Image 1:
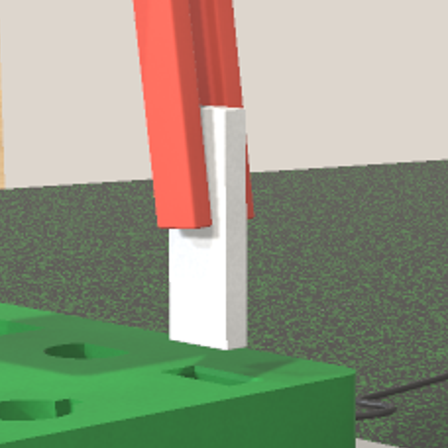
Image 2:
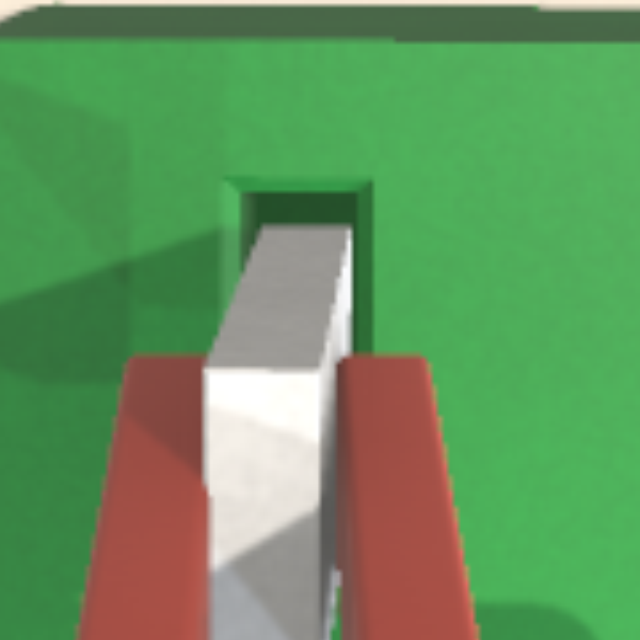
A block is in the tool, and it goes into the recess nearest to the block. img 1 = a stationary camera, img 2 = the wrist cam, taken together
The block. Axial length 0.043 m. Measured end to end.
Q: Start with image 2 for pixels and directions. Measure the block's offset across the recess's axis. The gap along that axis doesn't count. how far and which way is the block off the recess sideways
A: 0.8 mm right
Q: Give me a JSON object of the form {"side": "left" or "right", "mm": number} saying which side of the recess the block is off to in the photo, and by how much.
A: {"side": "right", "mm": 0.8}
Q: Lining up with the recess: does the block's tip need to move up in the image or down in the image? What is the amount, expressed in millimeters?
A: 0.0 mm
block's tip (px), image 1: (208, 343)
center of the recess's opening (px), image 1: (211, 375)
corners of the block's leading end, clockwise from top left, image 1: (170, 340), (190, 336), (246, 347), (226, 350)
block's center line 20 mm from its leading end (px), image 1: (207, 234)
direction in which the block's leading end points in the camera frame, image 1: [-0.02, 0.97, 0.23]
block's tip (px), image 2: (306, 358)
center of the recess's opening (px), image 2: (296, 339)
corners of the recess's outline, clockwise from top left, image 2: (238, 193), (356, 194), (355, 483), (237, 482)
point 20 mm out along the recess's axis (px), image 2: (280, 408)
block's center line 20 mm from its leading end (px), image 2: (288, 433)
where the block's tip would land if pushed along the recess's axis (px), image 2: (310, 339)
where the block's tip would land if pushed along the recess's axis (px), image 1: (208, 376)
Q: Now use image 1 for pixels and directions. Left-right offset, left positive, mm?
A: 0.6 mm
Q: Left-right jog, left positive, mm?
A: -0.6 mm
